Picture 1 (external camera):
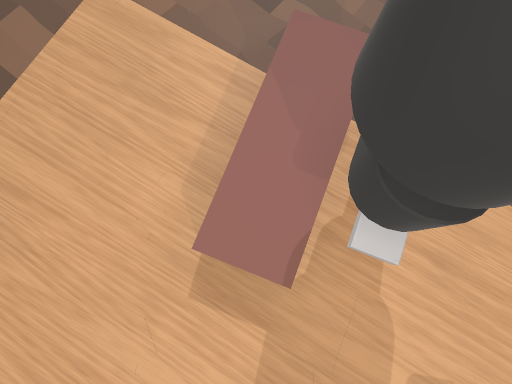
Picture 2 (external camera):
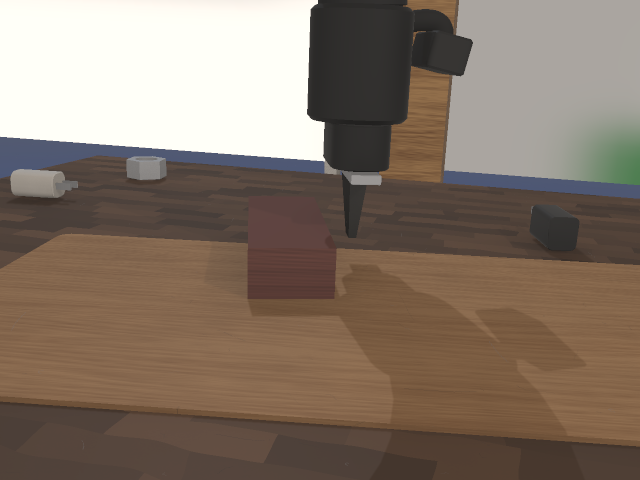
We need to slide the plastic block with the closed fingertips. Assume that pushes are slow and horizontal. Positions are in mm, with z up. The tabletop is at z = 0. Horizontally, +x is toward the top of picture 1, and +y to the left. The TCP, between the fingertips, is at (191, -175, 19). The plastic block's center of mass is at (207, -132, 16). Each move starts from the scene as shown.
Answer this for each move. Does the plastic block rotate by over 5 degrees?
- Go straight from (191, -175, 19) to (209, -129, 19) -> No
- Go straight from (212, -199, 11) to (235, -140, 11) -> Yes
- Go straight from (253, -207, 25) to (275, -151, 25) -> Yes
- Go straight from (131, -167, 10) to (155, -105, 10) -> Yes
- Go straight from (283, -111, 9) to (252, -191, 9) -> Yes
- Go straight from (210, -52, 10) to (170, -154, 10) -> Yes
